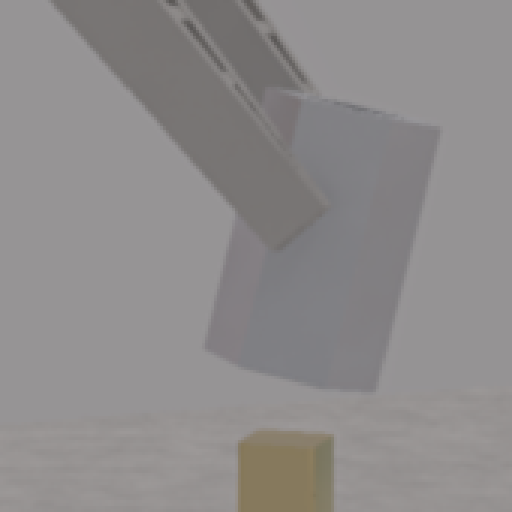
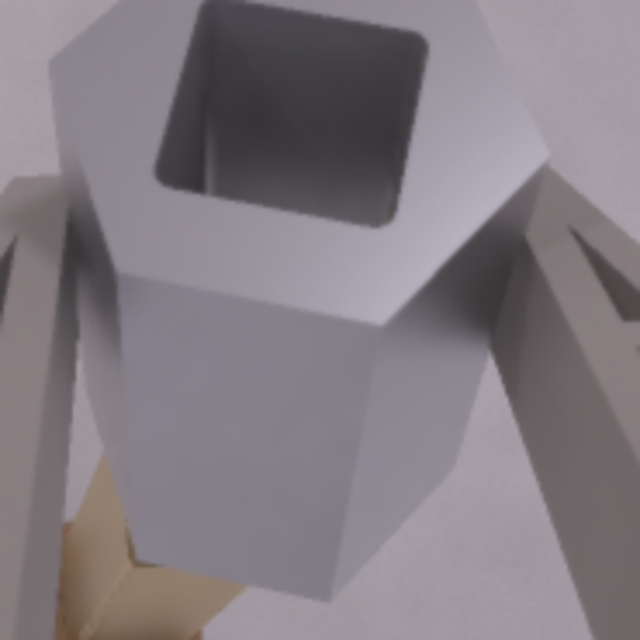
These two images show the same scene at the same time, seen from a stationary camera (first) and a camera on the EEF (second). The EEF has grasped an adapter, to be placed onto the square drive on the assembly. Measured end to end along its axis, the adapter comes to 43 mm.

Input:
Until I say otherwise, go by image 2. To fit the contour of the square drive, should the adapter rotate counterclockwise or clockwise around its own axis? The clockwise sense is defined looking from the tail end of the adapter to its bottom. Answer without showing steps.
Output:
counterclockwise
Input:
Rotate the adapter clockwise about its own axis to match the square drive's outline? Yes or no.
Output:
no
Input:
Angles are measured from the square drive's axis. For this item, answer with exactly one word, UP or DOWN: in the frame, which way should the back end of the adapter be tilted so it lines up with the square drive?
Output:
DOWN
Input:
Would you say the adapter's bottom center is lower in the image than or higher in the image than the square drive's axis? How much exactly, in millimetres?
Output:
higher, 1.7 mm
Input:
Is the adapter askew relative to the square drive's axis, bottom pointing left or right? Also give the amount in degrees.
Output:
right, 8°
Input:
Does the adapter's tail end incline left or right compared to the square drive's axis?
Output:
left
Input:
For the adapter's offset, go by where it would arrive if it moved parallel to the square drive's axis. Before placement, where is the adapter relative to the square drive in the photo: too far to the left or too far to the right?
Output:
It's too far to the right.
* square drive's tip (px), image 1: (286, 438)
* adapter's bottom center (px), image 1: (288, 372)
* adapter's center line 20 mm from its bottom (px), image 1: (319, 248)
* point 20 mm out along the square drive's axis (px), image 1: (287, 313)
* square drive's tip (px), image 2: (201, 483)
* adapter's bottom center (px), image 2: (267, 431)
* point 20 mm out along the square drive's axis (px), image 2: (242, 425)
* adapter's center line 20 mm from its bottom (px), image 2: (277, 304)
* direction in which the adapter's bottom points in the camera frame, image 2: [0.02, 0.51, 0.86]
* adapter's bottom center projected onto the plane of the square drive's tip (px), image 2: (242, 463)
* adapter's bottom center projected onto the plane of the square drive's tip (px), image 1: (288, 442)
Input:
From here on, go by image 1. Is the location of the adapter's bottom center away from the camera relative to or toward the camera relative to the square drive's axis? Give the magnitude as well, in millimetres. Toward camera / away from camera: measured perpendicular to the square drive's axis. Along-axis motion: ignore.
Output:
toward, 3.7 mm
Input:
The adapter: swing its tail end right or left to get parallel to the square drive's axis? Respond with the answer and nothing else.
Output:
left
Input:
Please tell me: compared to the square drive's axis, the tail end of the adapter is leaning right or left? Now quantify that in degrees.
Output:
right, 13°
